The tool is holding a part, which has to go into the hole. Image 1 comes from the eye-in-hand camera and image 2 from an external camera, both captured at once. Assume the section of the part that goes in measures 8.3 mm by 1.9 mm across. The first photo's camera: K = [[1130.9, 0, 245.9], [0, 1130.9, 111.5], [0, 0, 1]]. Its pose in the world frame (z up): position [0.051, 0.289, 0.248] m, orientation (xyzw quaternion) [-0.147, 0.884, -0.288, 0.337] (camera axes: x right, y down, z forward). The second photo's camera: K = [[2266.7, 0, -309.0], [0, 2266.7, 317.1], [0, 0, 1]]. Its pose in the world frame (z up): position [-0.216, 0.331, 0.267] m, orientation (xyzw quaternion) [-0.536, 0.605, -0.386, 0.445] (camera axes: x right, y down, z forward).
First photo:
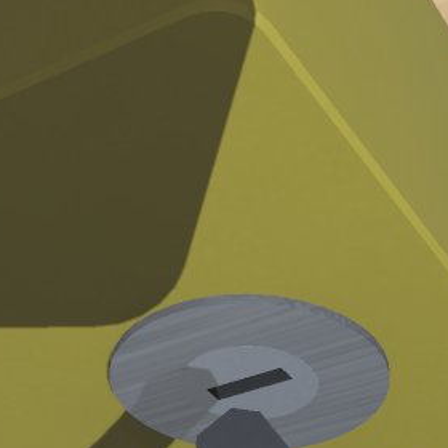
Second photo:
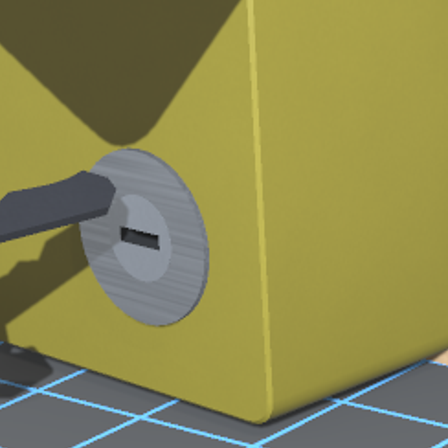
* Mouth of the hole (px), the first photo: [249, 383]
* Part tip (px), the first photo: [245, 414]
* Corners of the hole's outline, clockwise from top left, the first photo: [205, 389], [280, 367], [293, 378], [218, 400]
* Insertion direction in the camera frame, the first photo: [0.03, -0.72, 0.70]
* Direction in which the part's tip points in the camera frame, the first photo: [0.12, -0.74, 0.66]
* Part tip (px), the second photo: [110, 187]
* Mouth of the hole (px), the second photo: [139, 238]
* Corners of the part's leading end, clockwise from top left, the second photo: [107, 177], [116, 188], [113, 197], [104, 186]
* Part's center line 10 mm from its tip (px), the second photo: [55, 201]
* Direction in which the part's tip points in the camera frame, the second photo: [0.89, -0.24, 0.38]
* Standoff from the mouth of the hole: 11.6 mm
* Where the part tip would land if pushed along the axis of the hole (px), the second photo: [166, 169]
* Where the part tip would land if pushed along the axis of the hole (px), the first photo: [248, 303]

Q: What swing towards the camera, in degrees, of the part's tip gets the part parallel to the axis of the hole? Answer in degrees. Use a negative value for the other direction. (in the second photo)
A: -6

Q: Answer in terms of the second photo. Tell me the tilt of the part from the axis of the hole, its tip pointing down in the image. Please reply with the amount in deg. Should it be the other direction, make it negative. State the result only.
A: 3

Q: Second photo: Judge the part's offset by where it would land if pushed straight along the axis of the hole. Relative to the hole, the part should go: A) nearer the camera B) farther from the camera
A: B

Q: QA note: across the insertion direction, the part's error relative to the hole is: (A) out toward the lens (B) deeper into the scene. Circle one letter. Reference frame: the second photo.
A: A

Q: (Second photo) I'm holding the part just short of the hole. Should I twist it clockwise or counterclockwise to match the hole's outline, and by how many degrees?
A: Counterclockwise, 34 degrees.

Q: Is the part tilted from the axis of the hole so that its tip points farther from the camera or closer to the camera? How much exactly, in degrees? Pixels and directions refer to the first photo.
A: 3 degrees closer

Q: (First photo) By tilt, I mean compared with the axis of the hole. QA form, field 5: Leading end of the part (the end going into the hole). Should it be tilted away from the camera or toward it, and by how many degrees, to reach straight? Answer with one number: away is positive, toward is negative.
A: 3°
